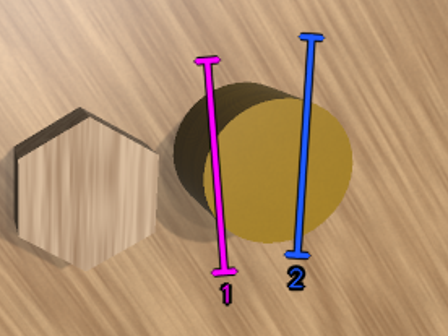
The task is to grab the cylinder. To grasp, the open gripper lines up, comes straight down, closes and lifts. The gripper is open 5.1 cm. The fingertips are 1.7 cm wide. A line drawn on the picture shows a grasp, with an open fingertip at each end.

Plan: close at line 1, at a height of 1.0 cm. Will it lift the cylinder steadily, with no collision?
Yes
